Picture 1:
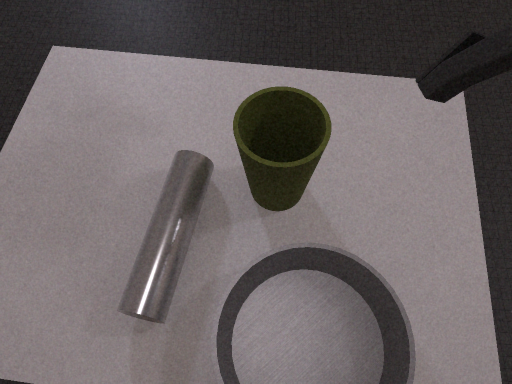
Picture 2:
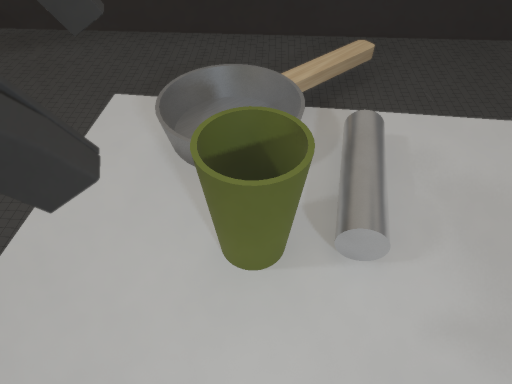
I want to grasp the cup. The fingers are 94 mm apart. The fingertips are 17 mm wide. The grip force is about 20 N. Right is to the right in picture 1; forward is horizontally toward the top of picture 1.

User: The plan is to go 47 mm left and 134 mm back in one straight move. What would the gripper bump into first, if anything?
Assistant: Nothing
